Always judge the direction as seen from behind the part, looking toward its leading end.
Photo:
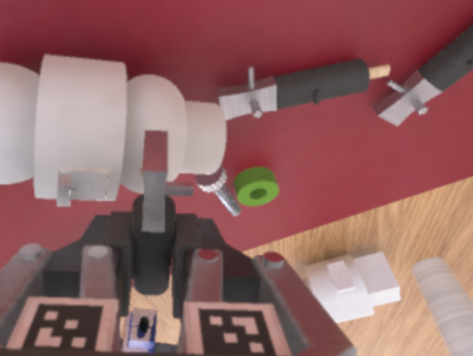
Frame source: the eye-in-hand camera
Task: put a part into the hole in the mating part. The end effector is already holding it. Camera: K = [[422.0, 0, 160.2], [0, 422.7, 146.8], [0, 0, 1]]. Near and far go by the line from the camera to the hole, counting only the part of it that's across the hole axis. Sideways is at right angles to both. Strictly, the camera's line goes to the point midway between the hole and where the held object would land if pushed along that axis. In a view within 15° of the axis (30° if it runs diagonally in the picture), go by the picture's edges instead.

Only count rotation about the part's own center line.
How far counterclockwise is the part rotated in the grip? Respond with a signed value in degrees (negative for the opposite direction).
0
